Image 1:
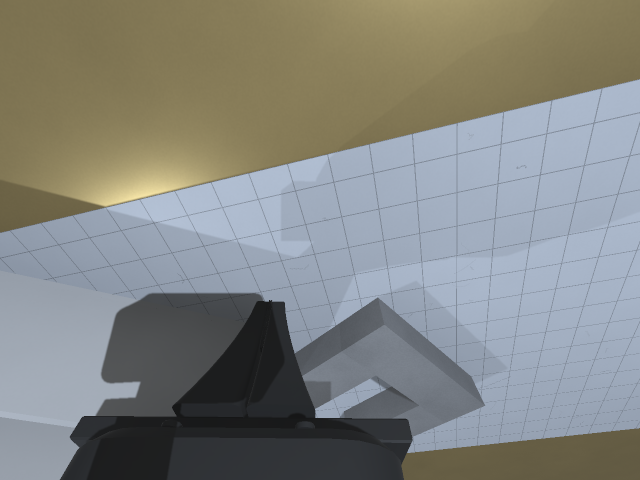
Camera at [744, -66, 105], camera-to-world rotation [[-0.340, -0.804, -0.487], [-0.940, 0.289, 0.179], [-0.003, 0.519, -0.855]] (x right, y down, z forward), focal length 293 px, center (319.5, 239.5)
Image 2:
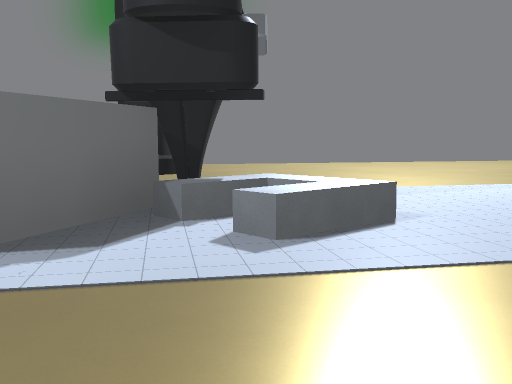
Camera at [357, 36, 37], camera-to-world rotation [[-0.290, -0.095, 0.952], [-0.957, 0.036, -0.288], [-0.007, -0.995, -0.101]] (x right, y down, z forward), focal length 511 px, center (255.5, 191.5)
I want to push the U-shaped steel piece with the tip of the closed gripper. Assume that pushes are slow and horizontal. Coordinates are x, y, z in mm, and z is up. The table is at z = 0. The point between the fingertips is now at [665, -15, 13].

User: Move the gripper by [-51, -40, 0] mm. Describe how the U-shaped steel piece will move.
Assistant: It slides, and turns clockwise by about 15° (seen from above).
